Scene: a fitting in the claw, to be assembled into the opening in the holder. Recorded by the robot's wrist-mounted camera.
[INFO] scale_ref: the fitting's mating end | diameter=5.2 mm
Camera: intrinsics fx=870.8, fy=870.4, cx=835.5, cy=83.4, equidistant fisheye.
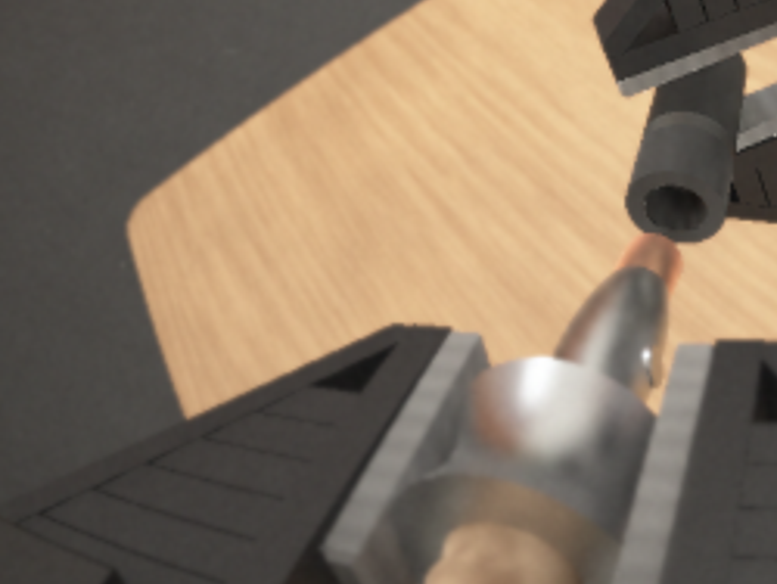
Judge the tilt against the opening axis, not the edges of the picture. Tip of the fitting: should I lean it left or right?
Left.
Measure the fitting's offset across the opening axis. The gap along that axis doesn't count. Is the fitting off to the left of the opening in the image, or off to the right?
It's off to the left.
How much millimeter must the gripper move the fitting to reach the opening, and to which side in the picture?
0.9 mm to the right
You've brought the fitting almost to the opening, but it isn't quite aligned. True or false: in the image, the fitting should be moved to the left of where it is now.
False
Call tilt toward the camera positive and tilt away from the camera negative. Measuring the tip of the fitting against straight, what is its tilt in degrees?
-19°
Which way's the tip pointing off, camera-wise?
Away from the camera.
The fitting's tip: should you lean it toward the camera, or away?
toward
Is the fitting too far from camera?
No
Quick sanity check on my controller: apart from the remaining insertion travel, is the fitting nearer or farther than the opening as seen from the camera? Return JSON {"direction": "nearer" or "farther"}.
{"direction": "nearer"}
